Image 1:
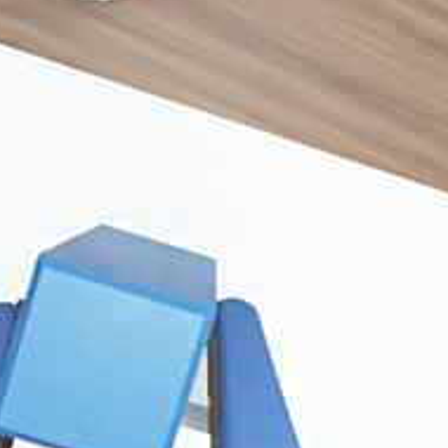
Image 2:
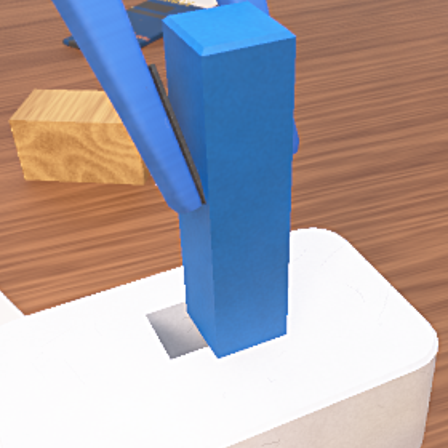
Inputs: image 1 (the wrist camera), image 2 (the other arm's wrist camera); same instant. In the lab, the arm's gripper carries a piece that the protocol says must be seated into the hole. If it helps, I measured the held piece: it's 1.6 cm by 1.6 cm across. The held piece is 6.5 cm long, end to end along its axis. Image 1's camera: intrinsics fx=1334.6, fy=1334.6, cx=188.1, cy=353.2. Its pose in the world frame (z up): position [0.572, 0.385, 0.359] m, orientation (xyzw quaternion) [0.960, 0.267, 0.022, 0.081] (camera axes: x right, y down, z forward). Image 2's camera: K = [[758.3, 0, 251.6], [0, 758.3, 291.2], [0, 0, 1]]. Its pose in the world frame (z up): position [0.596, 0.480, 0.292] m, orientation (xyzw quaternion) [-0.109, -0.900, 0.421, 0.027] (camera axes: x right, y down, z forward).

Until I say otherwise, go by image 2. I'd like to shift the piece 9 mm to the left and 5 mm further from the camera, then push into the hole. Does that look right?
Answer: Yes. It's already straight, so go ahead.
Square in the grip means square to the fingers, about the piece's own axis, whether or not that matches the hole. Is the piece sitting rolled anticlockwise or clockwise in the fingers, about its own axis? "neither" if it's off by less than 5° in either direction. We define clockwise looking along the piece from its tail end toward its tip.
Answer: clockwise
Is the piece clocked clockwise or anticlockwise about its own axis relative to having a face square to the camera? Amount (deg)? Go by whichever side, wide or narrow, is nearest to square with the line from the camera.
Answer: 24° anticlockwise
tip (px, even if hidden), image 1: [142, 297]
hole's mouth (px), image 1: [176, 364]
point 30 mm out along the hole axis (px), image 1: [174, 410]
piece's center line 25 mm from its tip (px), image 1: [130, 318]
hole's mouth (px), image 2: [191, 324]
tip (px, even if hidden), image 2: [236, 326]
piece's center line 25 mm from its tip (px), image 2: [233, 231]
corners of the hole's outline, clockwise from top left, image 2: [144, 314], [211, 292], [240, 334], [170, 360]
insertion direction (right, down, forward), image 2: [0.04, 0.76, 0.64]
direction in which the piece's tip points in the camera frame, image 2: [0.01, 0.76, 0.65]
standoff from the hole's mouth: 3 mm
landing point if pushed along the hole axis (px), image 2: [236, 334]
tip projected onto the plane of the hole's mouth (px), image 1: [143, 295]
